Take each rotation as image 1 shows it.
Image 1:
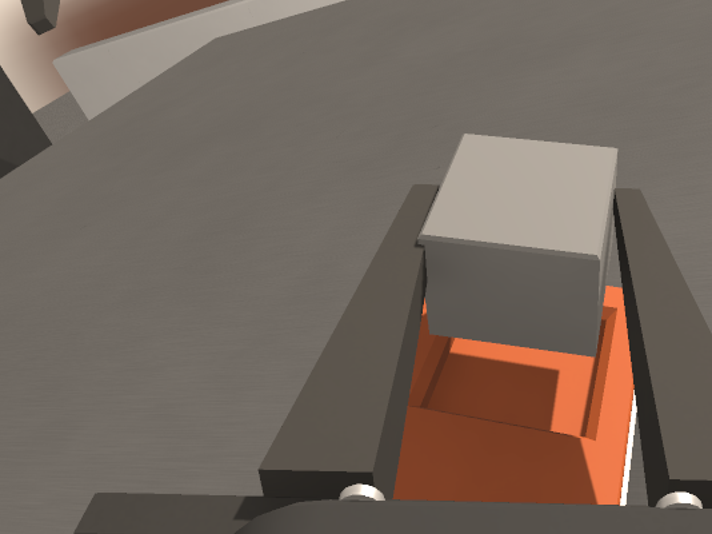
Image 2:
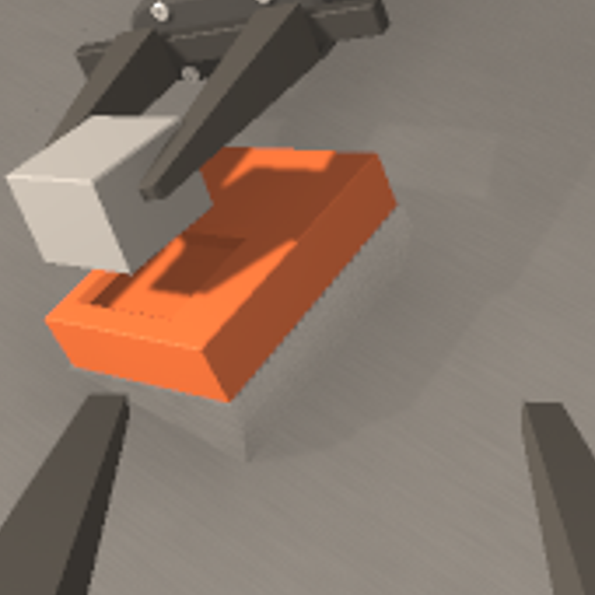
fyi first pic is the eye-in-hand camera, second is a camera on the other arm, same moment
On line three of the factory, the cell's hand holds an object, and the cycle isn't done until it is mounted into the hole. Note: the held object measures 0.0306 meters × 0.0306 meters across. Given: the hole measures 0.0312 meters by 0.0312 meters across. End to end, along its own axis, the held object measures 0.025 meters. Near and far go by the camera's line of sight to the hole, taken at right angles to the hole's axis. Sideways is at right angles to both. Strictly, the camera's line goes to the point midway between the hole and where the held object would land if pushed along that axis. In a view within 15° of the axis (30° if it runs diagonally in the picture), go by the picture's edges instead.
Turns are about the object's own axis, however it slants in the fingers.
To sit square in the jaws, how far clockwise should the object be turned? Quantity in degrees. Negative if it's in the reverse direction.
-10

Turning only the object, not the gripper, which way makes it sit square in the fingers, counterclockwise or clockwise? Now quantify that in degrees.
10 degrees counterclockwise

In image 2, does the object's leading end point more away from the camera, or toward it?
Away
